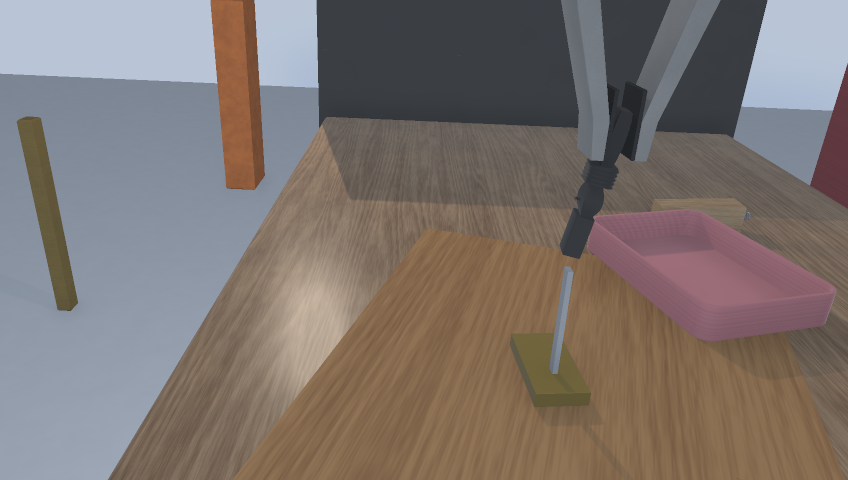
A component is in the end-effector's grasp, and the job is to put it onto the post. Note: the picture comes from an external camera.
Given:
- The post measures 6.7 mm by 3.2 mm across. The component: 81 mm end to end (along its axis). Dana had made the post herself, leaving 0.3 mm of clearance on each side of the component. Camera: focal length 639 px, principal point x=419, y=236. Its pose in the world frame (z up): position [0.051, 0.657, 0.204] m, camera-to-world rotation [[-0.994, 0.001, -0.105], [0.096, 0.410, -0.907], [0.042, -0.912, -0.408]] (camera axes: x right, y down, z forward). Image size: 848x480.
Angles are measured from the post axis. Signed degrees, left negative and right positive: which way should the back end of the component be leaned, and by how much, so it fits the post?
-11°
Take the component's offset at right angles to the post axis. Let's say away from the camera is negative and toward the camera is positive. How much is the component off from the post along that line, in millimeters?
+4.8 mm
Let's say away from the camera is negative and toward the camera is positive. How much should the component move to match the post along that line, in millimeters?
-4.8 mm
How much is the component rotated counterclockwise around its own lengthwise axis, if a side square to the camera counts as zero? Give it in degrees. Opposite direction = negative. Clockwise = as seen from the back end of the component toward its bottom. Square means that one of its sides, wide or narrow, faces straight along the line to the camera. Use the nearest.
17
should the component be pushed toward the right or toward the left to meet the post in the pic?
toward the right
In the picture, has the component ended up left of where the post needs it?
Yes
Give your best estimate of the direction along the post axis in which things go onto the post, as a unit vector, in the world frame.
[0.00, 0.00, -1.00]
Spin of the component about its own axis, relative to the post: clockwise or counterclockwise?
clockwise
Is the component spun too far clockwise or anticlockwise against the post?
clockwise
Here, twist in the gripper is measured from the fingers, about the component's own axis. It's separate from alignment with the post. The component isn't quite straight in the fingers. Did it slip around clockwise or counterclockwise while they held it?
It slipped around clockwise, 9 degrees.
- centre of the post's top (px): x=569, y=269
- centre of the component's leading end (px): x=569, y=252
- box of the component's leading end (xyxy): [559, 244, 579, 259]
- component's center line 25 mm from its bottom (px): x=585, y=211
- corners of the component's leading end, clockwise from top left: x=559, y=244, x=575, y=249, x=579, y=259, x=562, y=254
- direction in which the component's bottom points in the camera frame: [-0.24, 0.88, 0.40]
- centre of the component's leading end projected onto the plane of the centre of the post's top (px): x=566, y=272
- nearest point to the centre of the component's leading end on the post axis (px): x=572, y=248
